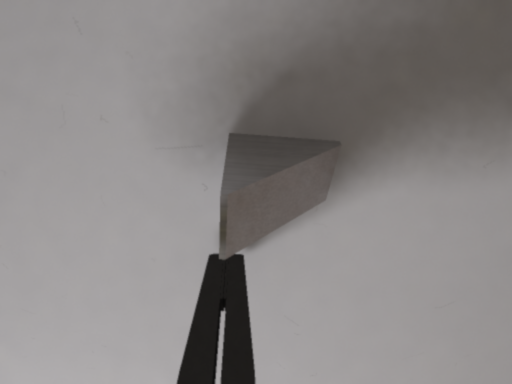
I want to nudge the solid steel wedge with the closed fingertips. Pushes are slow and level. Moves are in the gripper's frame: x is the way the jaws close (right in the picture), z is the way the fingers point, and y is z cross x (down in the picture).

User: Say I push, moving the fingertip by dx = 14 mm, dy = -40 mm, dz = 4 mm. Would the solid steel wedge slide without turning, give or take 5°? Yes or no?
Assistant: Yes

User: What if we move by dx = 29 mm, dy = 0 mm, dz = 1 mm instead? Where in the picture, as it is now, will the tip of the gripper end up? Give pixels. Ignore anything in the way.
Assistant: (289, 257)
